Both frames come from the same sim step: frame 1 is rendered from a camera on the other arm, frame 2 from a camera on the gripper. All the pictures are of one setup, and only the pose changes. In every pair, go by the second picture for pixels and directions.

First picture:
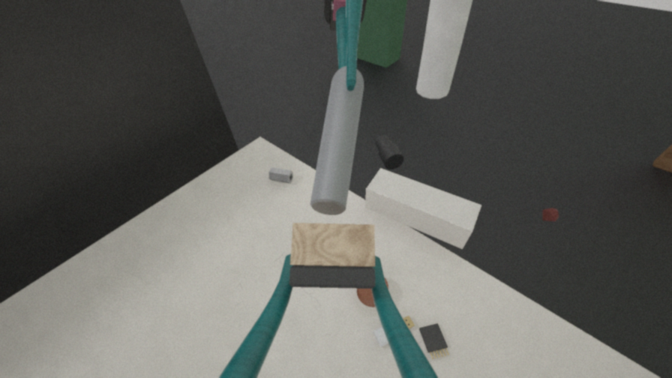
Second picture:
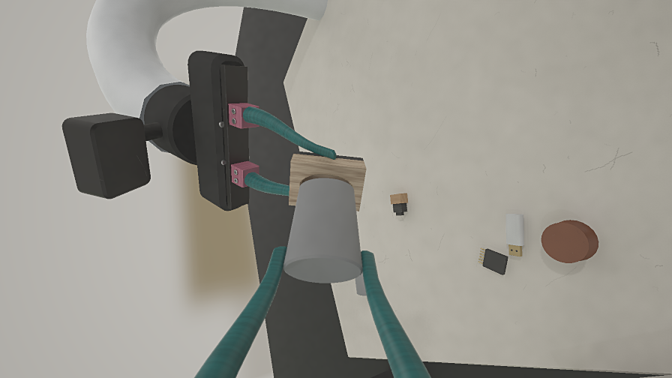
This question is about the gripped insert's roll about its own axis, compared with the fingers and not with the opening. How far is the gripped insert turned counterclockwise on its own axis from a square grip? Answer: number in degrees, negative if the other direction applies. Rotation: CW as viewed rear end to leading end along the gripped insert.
0

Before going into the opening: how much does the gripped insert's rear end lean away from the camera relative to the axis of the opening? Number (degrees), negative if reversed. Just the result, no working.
7

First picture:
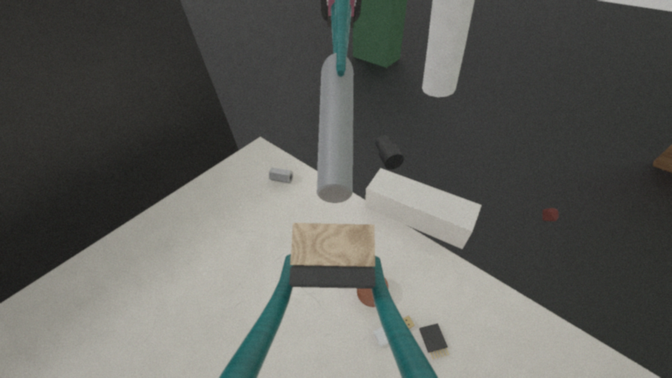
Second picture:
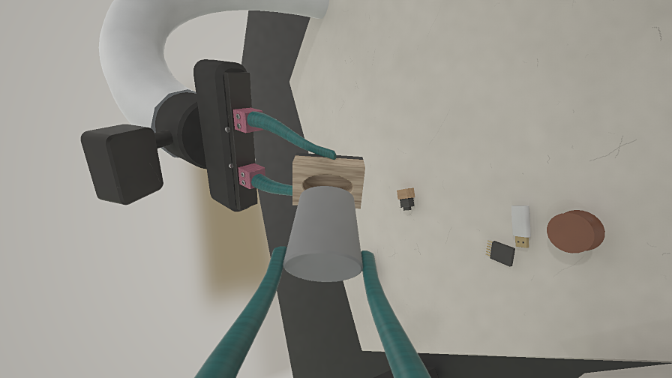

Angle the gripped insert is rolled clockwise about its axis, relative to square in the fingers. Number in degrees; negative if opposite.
0

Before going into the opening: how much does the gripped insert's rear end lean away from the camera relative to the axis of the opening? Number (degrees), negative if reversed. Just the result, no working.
0

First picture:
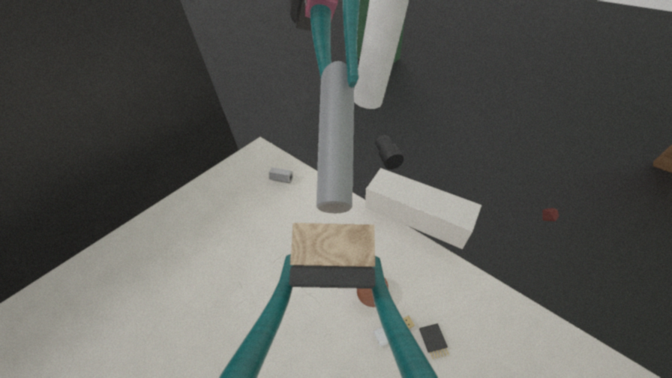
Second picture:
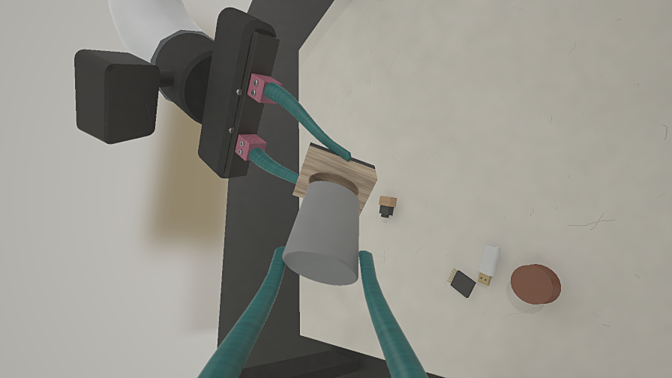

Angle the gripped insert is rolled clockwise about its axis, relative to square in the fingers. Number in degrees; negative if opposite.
16

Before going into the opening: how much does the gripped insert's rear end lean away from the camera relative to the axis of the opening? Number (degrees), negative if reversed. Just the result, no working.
-1

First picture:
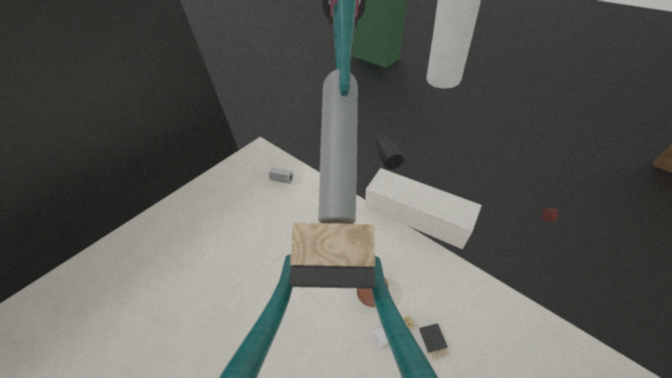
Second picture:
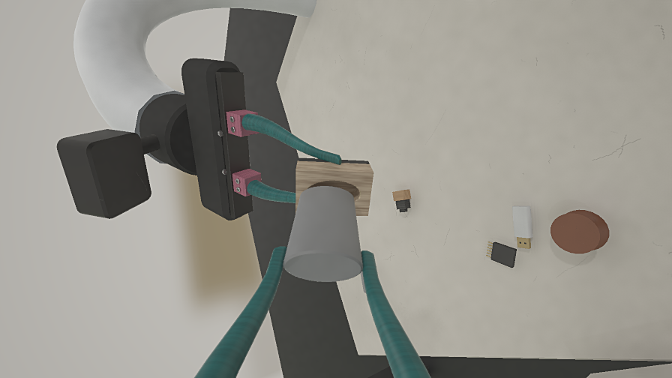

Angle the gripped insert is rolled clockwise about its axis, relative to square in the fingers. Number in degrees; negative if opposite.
0
